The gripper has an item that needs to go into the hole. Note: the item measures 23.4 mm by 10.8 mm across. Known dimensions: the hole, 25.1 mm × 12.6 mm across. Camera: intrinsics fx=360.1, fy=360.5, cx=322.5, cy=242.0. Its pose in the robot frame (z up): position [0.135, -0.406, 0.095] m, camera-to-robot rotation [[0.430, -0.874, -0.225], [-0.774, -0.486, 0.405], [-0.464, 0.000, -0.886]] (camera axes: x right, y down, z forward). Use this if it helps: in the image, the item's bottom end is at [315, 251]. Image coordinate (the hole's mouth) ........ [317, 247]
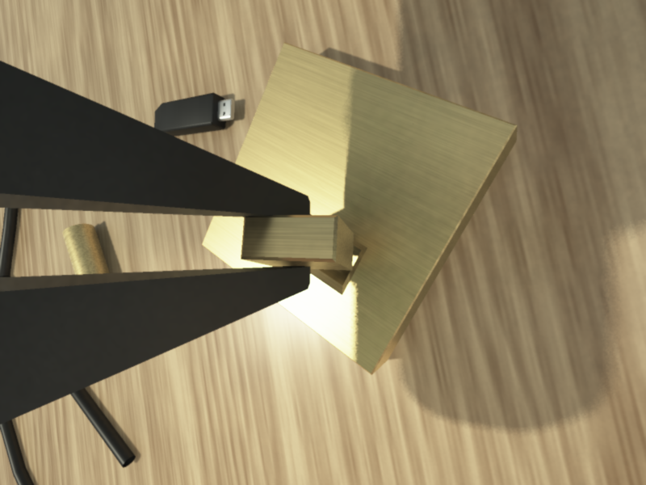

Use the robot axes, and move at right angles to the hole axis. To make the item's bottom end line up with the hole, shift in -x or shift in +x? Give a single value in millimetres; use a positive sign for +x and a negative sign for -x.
0
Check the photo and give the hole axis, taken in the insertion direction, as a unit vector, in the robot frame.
[0.00, 0.00, -1.00]
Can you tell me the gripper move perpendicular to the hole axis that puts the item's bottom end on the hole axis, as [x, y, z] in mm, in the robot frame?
[0.2, 1.6, 0.0]
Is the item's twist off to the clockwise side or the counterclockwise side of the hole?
counterclockwise
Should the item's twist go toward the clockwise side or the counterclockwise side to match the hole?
clockwise
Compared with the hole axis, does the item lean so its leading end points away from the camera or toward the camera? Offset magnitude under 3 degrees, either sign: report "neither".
away
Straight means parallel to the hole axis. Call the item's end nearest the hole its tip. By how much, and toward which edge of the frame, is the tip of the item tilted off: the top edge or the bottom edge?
8° toward the bottom edge
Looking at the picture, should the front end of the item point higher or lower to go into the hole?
higher
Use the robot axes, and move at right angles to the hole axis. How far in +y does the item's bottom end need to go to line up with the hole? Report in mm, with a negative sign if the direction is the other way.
2
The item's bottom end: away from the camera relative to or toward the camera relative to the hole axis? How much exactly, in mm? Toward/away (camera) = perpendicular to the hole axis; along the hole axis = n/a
toward, 1 mm
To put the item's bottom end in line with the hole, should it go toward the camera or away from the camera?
away
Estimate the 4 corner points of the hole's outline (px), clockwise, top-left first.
[295, 211], [358, 250], [340, 286], [279, 245]
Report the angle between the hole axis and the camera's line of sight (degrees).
29 degrees
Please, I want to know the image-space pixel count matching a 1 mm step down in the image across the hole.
3.2
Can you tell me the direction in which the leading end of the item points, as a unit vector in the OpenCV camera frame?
[0.23, 0.15, 0.96]
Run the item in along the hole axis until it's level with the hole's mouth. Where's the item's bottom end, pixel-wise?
[320, 251]
